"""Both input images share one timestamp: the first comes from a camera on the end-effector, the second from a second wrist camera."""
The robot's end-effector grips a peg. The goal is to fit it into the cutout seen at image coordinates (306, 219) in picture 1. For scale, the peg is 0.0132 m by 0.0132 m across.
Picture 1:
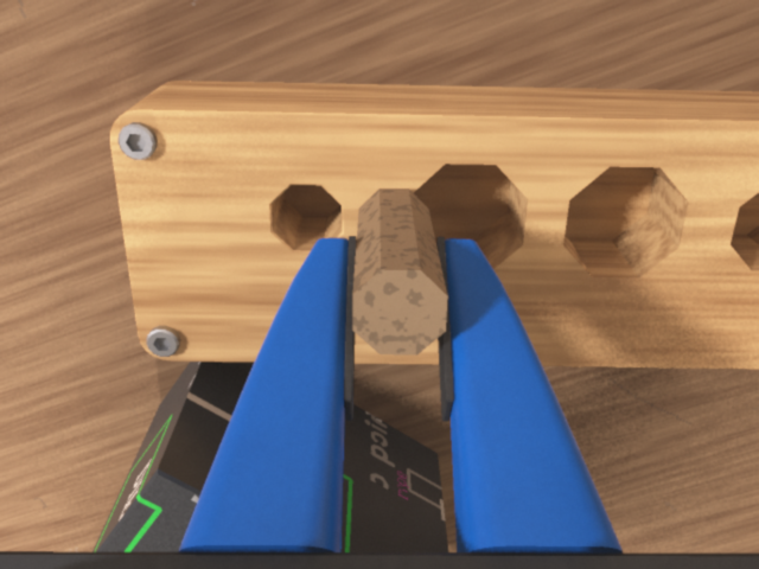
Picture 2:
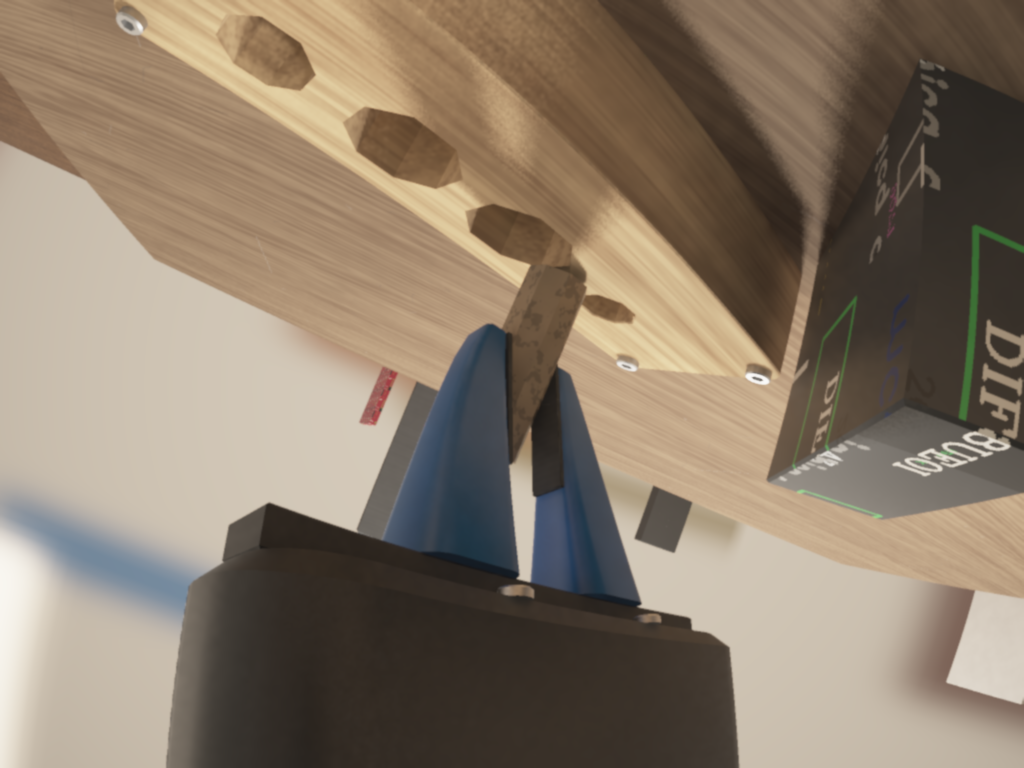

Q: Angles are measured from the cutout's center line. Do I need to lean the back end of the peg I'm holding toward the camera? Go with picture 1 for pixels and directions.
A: No.
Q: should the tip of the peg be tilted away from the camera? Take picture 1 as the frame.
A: no
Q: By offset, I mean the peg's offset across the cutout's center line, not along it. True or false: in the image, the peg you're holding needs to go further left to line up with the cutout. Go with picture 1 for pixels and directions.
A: True
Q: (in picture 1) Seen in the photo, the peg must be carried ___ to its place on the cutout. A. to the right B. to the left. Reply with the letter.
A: B
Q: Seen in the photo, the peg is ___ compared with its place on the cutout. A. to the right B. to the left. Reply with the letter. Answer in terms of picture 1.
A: A
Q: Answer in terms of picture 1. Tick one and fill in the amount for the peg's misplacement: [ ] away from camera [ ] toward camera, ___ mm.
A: Toward camera, 1.9 mm
